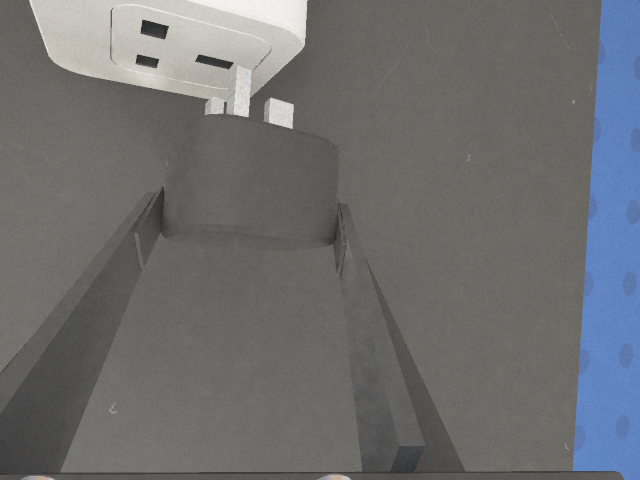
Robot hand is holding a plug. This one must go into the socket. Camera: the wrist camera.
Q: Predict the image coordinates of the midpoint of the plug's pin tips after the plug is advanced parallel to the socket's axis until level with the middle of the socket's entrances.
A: [258, 74]

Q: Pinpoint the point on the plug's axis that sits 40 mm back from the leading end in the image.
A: [248, 226]

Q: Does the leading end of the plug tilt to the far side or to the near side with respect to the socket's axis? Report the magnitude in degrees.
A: far side, 7°

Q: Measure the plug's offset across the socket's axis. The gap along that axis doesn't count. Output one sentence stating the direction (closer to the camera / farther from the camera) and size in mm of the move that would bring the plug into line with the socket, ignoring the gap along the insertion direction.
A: Move it 6.4 mm closer to the camera.

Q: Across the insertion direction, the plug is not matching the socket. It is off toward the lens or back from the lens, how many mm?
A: Back from the lens, 6.4 mm.

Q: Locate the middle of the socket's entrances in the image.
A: [187, 55]

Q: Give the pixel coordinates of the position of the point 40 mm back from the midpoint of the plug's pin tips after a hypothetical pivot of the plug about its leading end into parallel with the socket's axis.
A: [249, 227]

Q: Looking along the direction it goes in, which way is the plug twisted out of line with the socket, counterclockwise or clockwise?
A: It's twisted 5° clockwise out of line.

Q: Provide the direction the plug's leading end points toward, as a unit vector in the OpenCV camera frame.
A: [0.05, -0.99, 0.11]

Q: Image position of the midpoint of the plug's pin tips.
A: [257, 95]

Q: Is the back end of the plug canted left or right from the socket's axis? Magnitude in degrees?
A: left, 1°

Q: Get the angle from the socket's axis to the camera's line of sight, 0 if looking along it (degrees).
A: 69°
